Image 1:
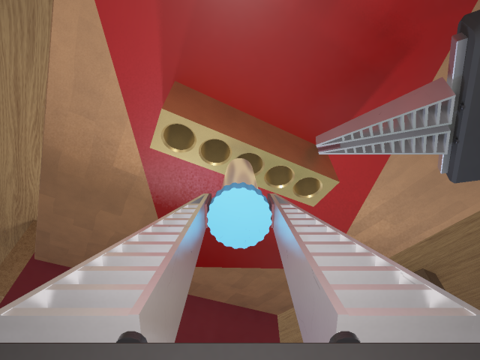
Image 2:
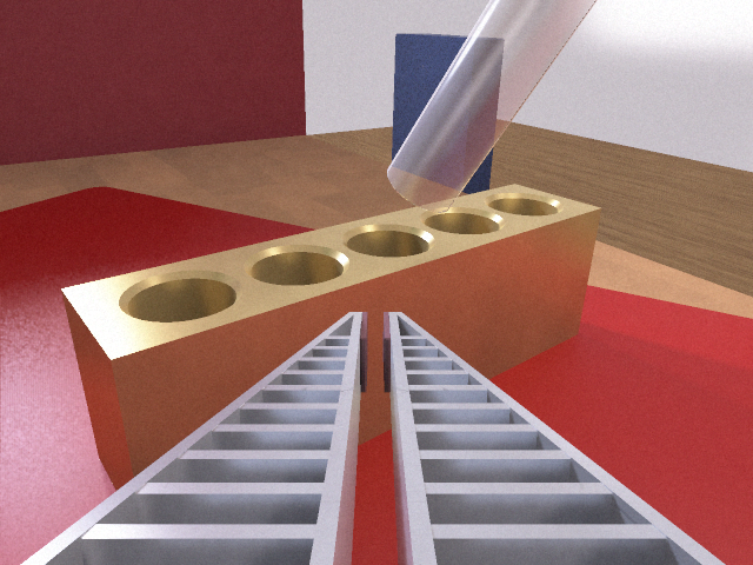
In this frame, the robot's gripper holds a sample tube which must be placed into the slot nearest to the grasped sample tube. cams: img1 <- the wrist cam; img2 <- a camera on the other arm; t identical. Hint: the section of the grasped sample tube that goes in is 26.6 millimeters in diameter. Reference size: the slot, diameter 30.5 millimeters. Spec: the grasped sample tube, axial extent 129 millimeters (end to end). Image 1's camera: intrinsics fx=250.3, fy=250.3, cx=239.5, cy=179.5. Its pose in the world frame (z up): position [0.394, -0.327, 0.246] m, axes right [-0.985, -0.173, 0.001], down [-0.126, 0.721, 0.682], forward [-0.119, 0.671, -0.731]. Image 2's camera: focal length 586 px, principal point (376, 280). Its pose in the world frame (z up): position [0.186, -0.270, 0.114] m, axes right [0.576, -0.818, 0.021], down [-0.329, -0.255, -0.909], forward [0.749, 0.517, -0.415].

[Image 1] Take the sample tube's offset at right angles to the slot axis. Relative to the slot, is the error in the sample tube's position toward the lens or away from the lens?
Toward the lens

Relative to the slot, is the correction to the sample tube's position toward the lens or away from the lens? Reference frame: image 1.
Away from the lens

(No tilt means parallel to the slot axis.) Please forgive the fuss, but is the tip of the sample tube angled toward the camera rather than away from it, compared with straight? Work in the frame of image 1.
No

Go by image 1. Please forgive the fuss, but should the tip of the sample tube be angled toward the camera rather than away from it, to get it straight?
Yes
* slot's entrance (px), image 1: (248, 165)
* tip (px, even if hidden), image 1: (239, 171)
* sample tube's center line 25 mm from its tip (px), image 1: (239, 176)
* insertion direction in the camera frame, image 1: [0.00, -0.68, 0.73]
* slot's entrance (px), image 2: (388, 239)
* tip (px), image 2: (417, 190)
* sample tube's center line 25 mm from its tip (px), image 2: (454, 133)
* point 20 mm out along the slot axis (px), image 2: (389, 186)
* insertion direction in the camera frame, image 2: [-0.02, 0.91, 0.42]
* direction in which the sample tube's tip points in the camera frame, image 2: [-0.47, 0.69, 0.55]
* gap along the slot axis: 16.9 mm
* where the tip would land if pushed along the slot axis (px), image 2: (415, 234)
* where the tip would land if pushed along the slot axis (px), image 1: (239, 160)

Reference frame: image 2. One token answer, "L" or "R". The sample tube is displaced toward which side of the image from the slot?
R

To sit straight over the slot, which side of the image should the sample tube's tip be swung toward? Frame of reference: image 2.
Right
